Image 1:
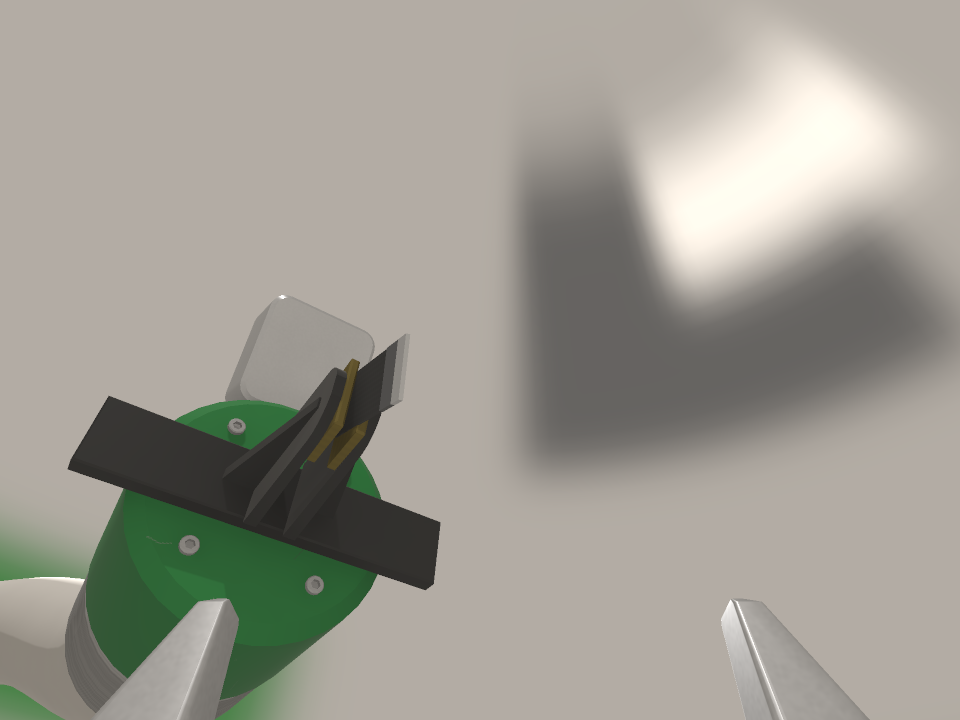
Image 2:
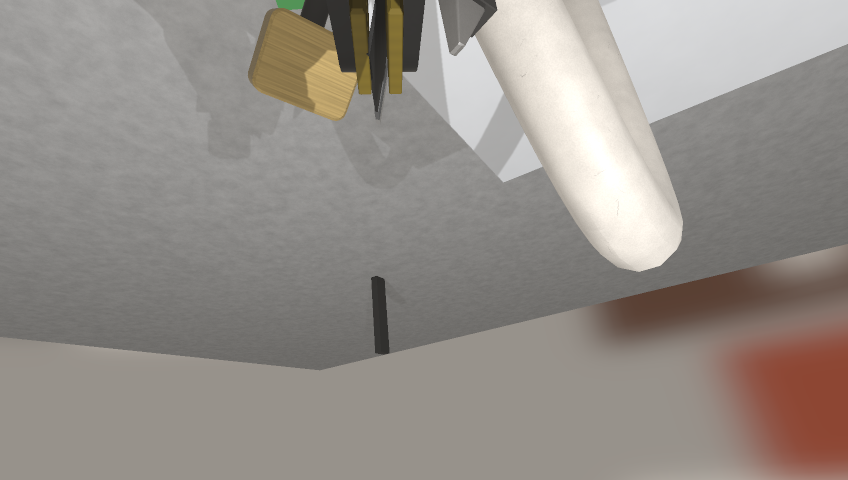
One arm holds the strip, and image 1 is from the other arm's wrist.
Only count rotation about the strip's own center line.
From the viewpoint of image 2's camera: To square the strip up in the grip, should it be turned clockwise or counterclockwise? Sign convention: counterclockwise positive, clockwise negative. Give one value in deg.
+12
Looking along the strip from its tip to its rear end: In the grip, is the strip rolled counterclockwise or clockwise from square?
Counterclockwise
